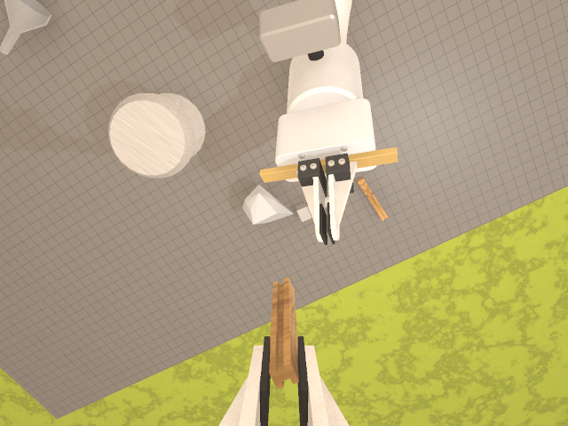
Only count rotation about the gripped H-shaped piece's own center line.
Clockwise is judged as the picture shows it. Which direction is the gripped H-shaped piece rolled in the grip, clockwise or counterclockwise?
counterclockwise
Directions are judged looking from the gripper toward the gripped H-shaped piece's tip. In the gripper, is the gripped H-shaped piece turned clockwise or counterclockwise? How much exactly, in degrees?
22.0 degrees counterclockwise
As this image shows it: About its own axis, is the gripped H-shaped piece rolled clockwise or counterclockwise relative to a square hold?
counterclockwise
